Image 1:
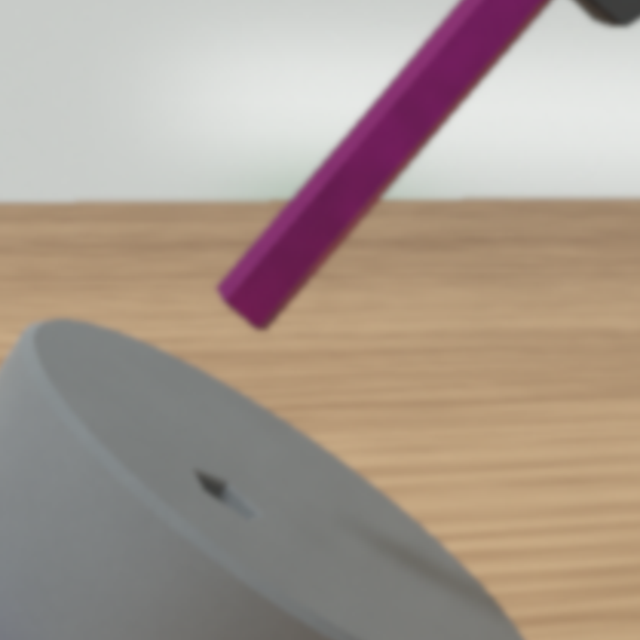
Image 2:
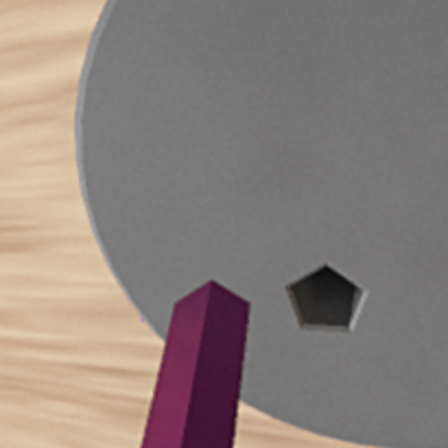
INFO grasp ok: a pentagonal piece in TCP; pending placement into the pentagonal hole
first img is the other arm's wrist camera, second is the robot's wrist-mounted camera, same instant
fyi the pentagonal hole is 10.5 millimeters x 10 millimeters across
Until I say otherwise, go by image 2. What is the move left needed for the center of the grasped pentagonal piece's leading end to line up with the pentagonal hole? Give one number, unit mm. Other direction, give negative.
-14
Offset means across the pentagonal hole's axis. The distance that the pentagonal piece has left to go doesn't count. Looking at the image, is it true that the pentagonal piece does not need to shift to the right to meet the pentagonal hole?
No
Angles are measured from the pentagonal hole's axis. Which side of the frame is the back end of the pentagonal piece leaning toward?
Right
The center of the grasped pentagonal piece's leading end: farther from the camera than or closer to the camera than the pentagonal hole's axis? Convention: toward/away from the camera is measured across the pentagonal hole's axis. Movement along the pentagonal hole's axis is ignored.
Closer
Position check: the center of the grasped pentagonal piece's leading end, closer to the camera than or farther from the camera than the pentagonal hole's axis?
Closer
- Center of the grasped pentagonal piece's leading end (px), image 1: [240, 311]
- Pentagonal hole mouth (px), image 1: [227, 494]
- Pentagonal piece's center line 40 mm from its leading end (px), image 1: [440, 78]
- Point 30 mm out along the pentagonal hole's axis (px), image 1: [356, 313]
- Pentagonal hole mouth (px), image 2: [326, 300]
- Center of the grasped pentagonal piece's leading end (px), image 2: [213, 313]
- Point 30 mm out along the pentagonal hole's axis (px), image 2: [299, 438]
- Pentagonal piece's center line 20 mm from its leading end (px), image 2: [194, 418]
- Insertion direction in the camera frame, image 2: [0.10, -0.34, 0.94]
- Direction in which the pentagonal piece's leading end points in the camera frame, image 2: [-0.01, -0.35, 0.94]
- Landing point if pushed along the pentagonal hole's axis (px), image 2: [242, 235]
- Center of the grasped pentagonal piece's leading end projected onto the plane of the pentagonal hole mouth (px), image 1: [159, 429]
